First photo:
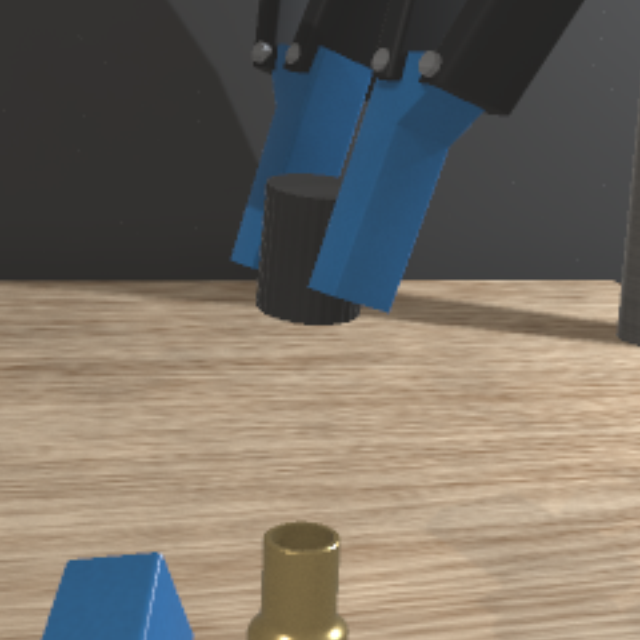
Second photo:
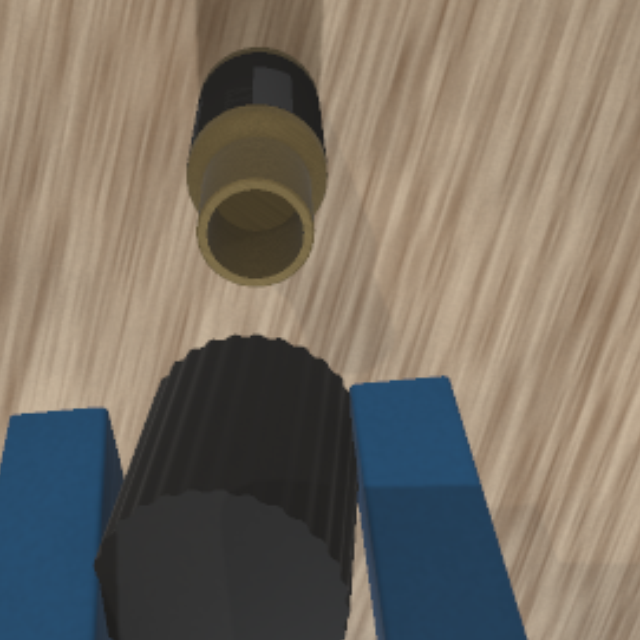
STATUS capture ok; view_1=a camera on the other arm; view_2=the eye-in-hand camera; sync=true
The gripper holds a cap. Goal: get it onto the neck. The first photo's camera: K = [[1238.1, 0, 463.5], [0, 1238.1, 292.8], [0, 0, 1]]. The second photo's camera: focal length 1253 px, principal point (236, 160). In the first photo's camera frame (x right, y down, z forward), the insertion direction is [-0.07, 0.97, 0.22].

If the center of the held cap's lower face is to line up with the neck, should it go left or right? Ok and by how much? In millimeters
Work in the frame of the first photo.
right, 1 mm
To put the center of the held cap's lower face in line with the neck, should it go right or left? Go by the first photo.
right
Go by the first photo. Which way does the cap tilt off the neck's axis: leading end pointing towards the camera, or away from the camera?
away
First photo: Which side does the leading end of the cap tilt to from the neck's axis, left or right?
left
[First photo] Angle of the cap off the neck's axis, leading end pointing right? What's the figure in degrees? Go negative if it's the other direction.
-3
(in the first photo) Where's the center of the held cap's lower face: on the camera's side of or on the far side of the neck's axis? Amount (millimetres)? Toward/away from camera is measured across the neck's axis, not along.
0 mm
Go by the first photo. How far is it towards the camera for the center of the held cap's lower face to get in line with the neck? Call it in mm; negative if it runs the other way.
0
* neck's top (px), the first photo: (302, 536)
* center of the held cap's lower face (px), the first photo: (308, 307)
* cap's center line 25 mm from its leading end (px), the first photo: (320, 190)
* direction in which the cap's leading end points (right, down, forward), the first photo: [-0.13, 0.95, 0.30]
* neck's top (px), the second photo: (255, 234)
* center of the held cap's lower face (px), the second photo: (255, 428)
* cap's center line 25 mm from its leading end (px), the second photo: (220, 593)
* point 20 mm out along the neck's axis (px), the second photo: (253, 298)
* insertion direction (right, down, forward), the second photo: [0.03, -0.34, 0.94]
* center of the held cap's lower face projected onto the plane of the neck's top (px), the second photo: (259, 230)
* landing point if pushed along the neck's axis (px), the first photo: (298, 536)
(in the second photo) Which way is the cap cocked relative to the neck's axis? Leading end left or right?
right
